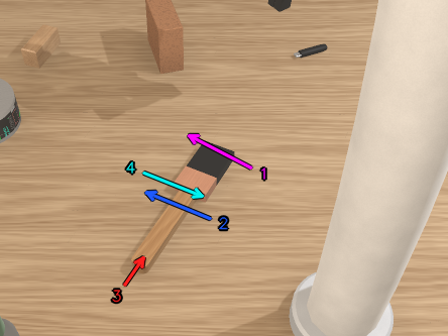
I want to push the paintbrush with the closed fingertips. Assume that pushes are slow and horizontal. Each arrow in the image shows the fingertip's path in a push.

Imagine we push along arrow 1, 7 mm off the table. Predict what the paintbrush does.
It slides, and turns counterclockwise by about 30° (seen from above).
